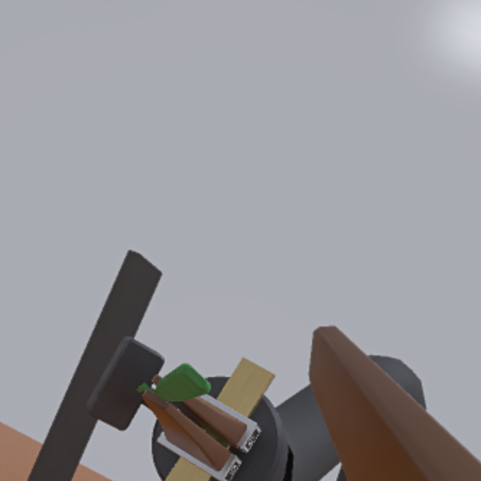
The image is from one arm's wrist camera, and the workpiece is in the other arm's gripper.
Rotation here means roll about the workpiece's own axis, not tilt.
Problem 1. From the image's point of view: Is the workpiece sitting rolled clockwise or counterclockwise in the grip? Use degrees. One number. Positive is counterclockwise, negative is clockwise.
-10
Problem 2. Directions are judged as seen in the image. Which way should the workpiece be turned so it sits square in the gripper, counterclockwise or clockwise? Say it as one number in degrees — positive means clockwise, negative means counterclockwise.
-10
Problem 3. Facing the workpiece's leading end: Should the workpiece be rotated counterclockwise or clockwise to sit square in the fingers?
Counterclockwise
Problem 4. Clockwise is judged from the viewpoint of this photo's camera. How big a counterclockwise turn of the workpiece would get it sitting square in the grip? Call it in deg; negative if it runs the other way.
+10
